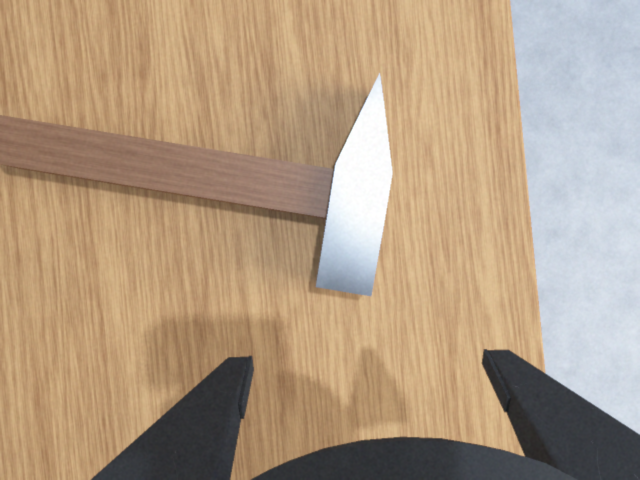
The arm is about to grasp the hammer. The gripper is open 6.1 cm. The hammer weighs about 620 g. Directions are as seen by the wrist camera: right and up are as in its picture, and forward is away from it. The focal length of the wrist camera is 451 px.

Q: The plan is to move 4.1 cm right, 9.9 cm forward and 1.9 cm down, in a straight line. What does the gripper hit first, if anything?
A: Nothing
